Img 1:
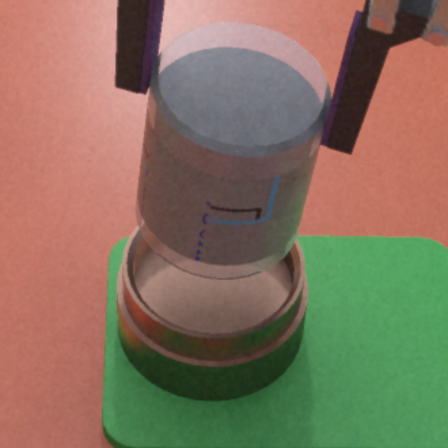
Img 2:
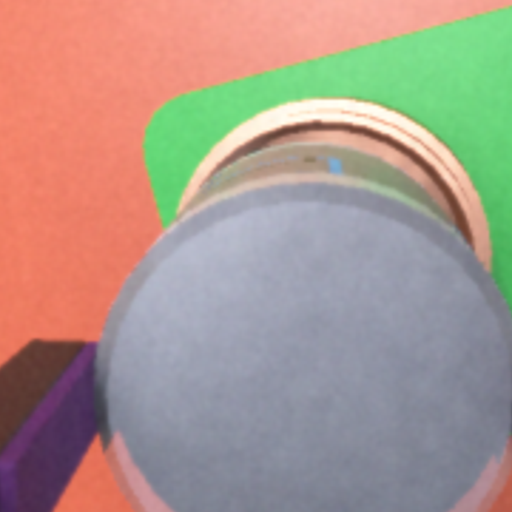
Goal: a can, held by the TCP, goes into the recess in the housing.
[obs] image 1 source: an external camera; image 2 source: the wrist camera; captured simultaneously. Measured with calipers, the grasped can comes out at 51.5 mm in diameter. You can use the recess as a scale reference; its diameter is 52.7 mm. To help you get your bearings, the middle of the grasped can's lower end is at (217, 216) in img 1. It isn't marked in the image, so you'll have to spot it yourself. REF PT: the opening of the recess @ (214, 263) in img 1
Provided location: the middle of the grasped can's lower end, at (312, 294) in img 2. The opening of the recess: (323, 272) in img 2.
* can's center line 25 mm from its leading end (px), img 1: (226, 165)
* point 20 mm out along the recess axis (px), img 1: (216, 224)
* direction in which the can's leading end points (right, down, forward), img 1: [-0.13, 0.63, 0.77]
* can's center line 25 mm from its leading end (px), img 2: (311, 329)
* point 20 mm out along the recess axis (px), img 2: (314, 293)
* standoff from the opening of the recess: 23.3 mm
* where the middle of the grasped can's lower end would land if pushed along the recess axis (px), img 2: (323, 271)
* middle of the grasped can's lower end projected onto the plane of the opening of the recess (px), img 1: (214, 262)
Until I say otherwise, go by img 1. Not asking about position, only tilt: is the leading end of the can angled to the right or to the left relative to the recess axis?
left
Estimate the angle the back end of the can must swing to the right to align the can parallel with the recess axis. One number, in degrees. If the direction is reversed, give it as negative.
-5
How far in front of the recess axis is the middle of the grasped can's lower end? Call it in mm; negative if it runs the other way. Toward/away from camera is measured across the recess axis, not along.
-0.3
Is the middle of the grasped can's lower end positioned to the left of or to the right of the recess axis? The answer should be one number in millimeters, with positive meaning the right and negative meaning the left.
0.1
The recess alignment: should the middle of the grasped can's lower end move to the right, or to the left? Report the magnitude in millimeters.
0.1 mm left
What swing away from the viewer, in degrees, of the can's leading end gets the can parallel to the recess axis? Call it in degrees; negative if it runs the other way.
-2
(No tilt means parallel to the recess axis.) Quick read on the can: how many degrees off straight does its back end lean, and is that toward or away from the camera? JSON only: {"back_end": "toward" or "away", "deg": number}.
{"back_end": "toward", "deg": 2}
